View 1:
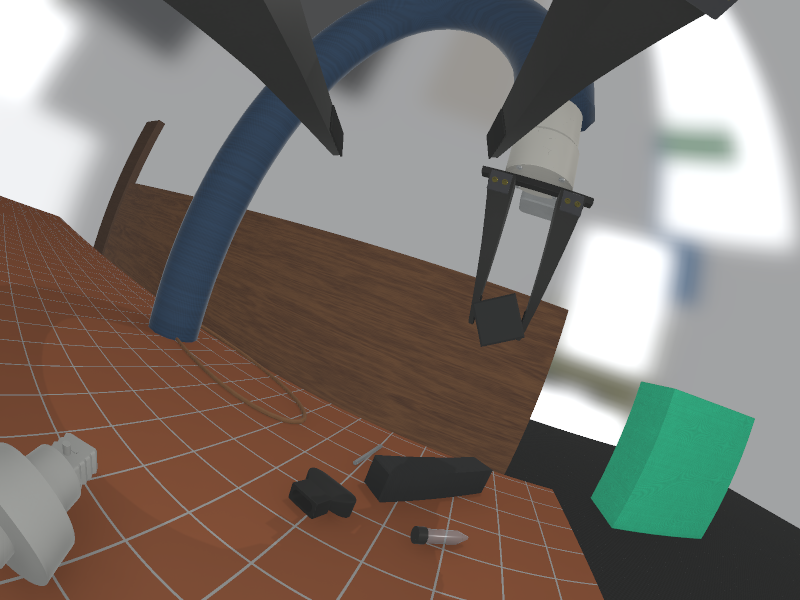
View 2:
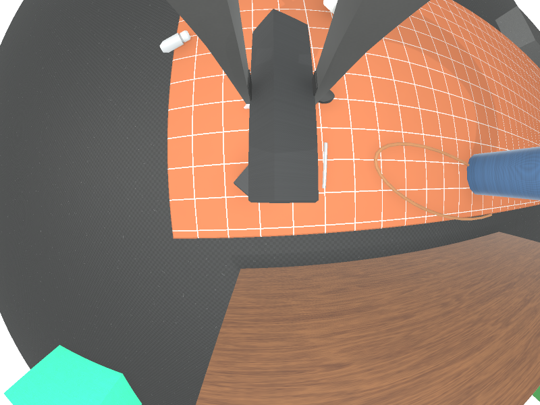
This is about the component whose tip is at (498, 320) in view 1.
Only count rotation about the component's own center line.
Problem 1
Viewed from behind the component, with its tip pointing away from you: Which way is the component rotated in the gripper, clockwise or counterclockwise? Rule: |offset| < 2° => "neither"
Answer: clockwise

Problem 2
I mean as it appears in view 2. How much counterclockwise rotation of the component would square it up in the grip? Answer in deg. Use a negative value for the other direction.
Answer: 31

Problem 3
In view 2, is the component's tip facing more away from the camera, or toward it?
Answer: away

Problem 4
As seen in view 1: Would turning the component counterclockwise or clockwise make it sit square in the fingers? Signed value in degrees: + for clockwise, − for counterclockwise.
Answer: 31
